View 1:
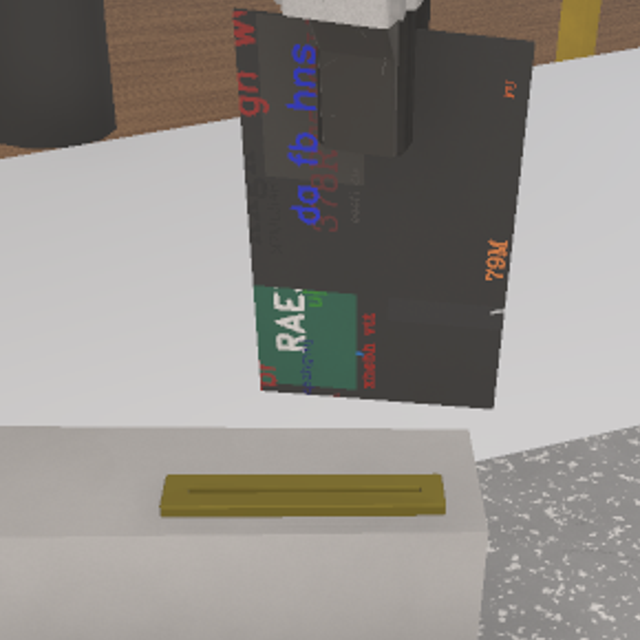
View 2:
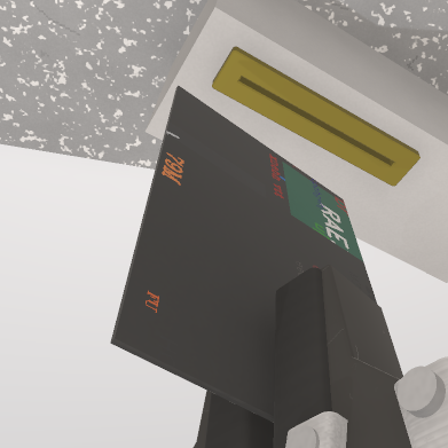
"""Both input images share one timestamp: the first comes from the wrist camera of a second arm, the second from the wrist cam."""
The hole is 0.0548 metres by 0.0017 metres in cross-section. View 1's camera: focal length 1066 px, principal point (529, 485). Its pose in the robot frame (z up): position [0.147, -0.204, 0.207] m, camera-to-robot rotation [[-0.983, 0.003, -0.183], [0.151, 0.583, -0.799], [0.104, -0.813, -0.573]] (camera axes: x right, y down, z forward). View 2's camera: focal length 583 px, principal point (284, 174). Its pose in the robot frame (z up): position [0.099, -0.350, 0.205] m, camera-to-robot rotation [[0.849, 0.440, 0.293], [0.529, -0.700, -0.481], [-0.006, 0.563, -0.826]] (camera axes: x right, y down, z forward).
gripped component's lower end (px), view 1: (378, 399)
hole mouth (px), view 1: (306, 489)
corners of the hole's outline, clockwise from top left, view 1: (191, 487), (417, 486), (417, 490), (191, 491)
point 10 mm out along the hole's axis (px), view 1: (305, 455)
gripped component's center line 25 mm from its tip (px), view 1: (380, 310)
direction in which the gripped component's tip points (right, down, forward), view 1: [-0.11, 0.73, 0.68]
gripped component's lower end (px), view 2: (264, 146)
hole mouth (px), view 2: (320, 124)
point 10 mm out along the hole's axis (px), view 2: (321, 141)
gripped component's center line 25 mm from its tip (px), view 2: (270, 195)
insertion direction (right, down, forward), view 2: [0.01, -0.56, 0.83]
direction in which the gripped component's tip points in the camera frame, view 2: [-0.08, -0.47, 0.88]
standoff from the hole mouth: 24 mm
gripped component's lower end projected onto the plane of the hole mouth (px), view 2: (267, 103)
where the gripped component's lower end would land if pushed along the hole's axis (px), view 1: (376, 482)
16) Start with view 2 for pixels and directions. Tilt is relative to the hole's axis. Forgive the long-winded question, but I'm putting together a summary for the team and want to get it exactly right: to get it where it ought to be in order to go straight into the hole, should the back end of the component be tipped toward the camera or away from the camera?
Away
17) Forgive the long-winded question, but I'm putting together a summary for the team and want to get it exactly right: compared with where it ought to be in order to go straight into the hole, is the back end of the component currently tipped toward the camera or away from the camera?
Toward
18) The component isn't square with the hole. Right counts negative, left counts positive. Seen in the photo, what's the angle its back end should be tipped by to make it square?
5°
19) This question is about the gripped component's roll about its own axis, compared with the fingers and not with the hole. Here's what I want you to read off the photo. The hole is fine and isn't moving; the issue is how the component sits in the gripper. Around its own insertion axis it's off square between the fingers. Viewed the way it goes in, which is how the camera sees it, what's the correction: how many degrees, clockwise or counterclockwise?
9 degrees clockwise
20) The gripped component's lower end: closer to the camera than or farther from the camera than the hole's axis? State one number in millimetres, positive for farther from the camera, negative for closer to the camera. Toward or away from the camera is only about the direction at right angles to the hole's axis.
-7
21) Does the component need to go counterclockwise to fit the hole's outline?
Yes
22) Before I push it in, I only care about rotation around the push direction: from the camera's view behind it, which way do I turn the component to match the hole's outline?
Counterclockwise
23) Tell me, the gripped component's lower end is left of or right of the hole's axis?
left
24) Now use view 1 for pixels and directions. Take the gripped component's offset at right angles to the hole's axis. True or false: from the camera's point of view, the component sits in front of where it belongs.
False
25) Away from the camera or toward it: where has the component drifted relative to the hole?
Away from it
